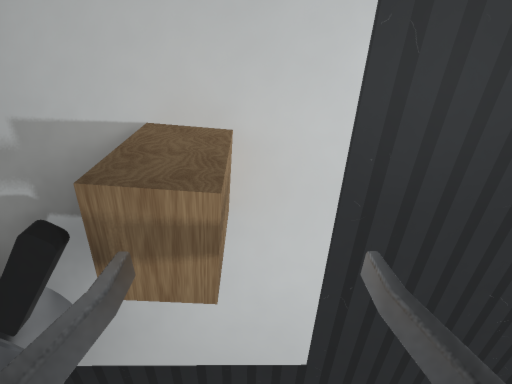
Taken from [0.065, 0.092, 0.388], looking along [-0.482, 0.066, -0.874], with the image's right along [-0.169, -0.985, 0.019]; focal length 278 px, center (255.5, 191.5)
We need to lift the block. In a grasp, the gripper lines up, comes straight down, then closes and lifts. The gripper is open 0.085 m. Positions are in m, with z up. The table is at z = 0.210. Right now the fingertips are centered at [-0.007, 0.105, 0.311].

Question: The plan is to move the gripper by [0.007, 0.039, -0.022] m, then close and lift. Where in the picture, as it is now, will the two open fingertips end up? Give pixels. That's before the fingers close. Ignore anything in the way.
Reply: [58, 230] and [255, 230]

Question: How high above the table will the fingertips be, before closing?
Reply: 0.079 m

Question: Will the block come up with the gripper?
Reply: Yes
